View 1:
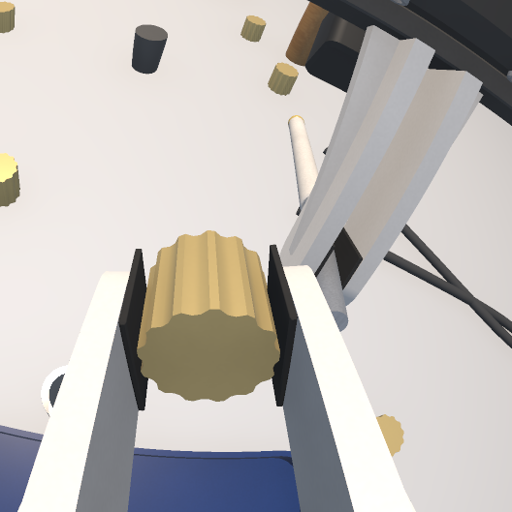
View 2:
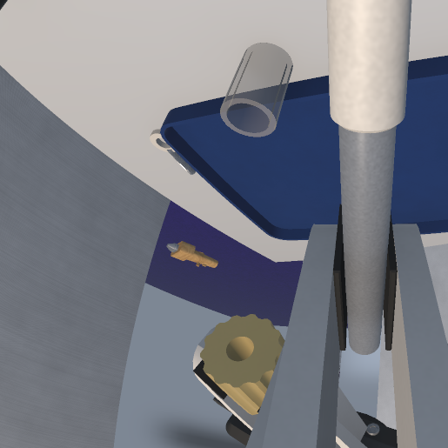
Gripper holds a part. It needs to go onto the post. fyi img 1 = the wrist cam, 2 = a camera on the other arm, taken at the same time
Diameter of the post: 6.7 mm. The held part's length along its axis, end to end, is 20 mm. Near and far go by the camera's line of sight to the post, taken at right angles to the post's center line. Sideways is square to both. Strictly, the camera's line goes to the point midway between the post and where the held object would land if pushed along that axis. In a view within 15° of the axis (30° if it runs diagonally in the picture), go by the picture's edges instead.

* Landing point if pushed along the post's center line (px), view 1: [210, 265]
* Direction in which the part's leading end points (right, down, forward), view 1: [-0.01, -0.37, 0.93]
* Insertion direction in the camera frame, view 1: [0.16, -0.36, 0.92]
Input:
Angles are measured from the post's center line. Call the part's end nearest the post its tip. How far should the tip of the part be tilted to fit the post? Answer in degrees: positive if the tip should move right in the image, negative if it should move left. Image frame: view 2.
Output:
+7.1°
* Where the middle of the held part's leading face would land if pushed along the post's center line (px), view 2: [234, 339]
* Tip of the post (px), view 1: [332, 323]
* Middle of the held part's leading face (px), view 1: [206, 279]
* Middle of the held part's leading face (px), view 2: [239, 348]
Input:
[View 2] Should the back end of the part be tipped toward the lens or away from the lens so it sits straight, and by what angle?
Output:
Away from the lens, 6.4°
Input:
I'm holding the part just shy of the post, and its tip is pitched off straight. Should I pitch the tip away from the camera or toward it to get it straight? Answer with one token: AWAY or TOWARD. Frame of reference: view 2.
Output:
TOWARD
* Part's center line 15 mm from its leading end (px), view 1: [208, 338]
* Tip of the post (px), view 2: [364, 341]
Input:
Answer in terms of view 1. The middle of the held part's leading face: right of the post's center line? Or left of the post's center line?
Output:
Left
